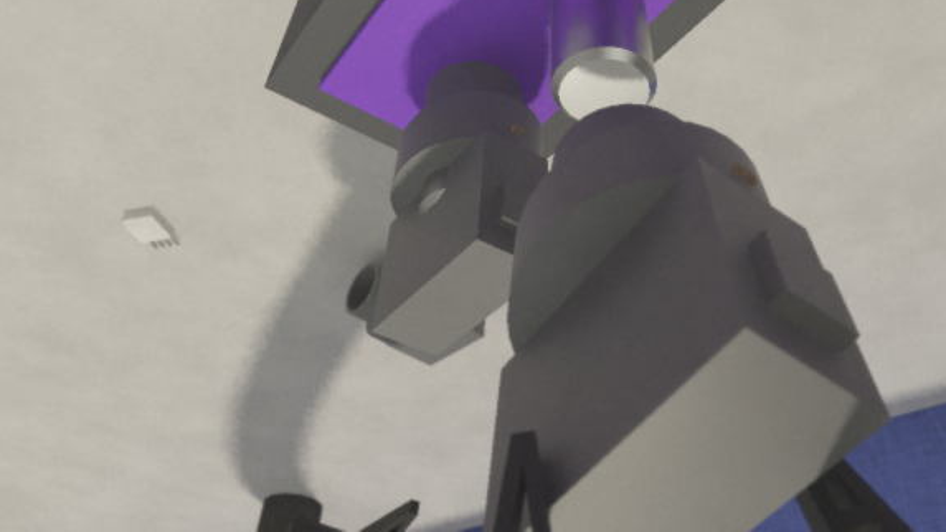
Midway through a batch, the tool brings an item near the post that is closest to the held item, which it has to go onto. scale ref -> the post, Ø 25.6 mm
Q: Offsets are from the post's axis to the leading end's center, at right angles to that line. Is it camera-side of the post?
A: Yes.
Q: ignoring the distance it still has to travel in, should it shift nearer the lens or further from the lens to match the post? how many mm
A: further from the lens, 4.0 mm
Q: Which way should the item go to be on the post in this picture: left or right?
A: left
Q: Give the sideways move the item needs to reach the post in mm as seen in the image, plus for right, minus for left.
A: -3.9 mm
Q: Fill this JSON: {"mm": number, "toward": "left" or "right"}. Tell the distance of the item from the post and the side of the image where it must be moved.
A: {"mm": 3.9, "toward": "left"}
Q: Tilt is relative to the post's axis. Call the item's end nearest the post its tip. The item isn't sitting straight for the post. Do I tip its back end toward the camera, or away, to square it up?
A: Away
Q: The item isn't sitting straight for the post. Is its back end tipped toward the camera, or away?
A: Toward
